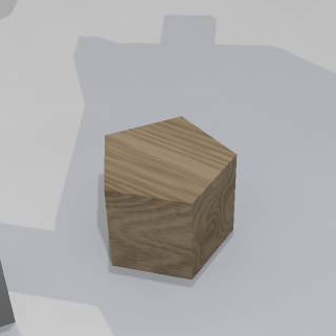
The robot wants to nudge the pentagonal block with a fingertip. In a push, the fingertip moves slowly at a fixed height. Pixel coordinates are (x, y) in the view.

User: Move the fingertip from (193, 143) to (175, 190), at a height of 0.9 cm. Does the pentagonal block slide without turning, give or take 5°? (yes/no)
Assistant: yes
